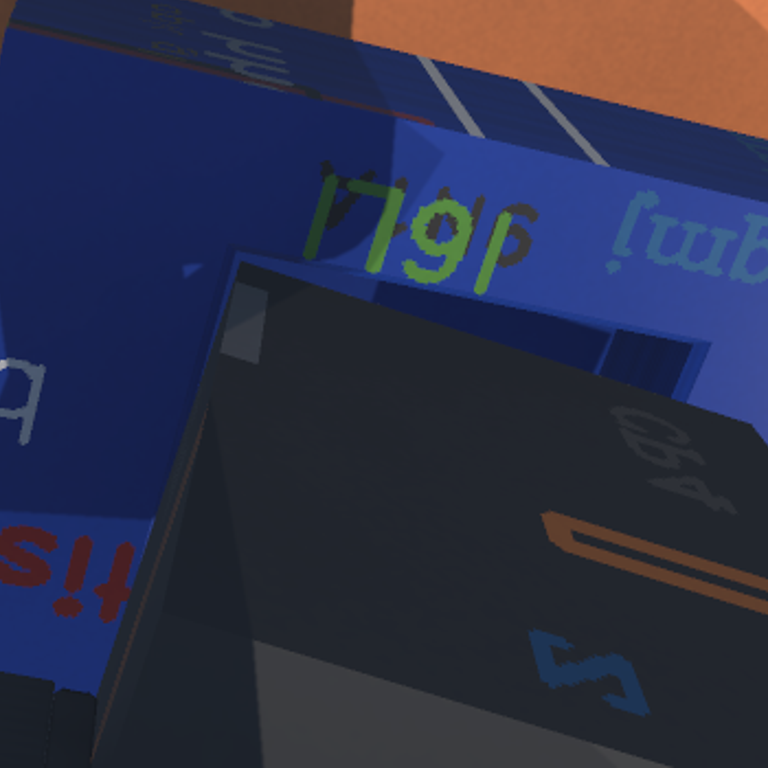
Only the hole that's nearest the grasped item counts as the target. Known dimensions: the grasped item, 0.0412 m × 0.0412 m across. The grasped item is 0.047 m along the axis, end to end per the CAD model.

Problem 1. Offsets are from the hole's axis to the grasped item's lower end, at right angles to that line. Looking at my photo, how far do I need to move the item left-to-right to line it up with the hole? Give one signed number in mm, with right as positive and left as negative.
+1.2 mm
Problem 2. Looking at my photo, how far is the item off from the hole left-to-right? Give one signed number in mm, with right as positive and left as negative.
-1.2 mm
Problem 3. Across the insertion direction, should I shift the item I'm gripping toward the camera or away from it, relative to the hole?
I should shift it away from the camera.
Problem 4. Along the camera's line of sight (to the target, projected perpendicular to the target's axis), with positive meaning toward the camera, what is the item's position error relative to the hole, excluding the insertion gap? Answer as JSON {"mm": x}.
{"mm": 3.6}
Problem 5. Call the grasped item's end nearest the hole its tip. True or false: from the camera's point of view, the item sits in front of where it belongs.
True
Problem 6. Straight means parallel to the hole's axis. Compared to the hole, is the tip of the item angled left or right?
Right.
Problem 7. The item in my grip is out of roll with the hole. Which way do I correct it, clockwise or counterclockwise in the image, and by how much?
Counterclockwise, by 3°.
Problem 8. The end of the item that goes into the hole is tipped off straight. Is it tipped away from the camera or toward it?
away
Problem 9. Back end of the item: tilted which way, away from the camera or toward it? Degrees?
Toward the camera, 10°
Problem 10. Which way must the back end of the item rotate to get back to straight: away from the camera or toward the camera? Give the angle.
Away from the camera, 10°
